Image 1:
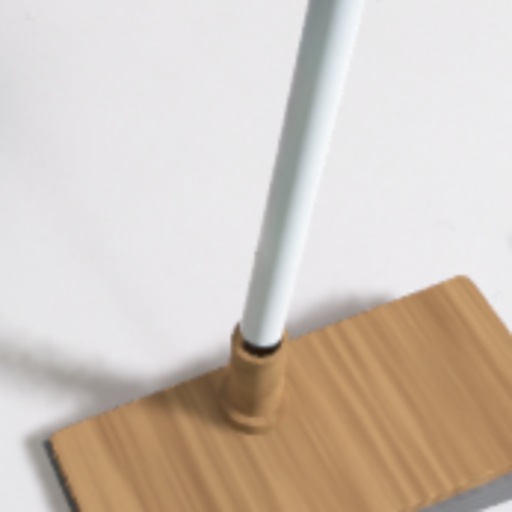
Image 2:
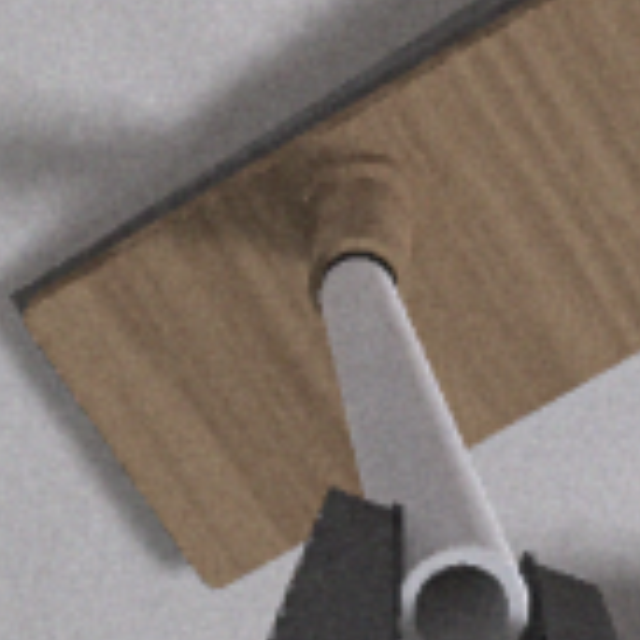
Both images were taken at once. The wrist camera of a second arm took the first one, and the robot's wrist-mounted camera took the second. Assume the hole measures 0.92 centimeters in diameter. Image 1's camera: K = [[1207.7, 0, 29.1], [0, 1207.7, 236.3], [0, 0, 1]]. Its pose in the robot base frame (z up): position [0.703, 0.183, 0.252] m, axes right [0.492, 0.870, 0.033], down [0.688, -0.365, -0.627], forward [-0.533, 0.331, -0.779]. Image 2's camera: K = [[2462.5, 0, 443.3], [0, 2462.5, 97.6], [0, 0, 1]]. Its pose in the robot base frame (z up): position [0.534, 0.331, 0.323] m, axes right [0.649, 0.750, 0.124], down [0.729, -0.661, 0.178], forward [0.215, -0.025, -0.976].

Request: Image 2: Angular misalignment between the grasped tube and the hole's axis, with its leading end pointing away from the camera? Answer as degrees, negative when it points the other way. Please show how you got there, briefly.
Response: If it were straight, the grasped tube would be seen about 19° from end-on
It's seen about 9° from end-on
Its rear end leans 19 - 9 = 10° towards the camera, so its leading end points away from the camera
Answer: 10
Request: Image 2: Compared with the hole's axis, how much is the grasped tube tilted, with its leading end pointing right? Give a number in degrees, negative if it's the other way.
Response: -4
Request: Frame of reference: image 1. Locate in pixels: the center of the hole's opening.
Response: (260, 338)
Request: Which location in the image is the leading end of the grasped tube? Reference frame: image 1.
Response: (260, 329)
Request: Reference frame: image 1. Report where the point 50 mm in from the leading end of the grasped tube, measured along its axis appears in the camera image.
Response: (302, 147)
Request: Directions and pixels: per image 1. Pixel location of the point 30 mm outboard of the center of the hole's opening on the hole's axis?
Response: (267, 257)
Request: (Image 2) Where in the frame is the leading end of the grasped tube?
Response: (357, 296)
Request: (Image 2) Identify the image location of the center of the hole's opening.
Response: (359, 286)
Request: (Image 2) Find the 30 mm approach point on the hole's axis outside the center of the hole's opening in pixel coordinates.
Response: (349, 378)
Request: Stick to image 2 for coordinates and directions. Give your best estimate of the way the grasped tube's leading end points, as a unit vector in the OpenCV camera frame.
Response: [-0.08, -0.07, 0.99]
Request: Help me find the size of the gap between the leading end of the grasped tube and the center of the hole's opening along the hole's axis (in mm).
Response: 3.5 mm
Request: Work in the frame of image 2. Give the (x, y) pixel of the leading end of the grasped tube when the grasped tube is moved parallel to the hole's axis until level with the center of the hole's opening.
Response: (358, 286)
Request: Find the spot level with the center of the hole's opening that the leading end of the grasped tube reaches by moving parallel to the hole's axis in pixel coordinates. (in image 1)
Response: (259, 338)
